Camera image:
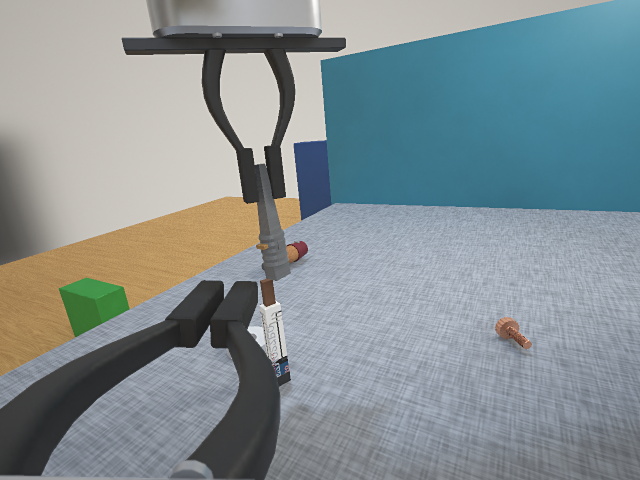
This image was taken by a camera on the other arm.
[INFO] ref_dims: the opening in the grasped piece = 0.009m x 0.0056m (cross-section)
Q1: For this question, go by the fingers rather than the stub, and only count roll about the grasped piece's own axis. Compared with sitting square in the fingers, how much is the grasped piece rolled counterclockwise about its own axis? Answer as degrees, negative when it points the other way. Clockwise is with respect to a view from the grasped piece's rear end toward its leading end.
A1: 27
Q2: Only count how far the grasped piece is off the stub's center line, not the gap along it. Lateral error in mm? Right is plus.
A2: 9.2 mm
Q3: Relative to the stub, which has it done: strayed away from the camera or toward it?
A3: toward
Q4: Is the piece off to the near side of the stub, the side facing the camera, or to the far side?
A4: near
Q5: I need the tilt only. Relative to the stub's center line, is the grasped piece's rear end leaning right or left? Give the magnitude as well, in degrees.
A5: Left, 2 degrees
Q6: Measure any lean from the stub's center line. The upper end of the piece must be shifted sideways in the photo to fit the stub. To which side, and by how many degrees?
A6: Right, 2°
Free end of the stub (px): (266, 280)
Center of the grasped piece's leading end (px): (278, 276)
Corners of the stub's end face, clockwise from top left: (259, 280), (269, 277), (272, 279), (262, 282)
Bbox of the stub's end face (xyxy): [259, 277, 272, 282]
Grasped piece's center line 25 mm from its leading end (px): (272, 242)
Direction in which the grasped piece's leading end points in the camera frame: [0.14, 0.95, 0.27]
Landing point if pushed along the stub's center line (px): (280, 288)
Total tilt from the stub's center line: 3 degrees
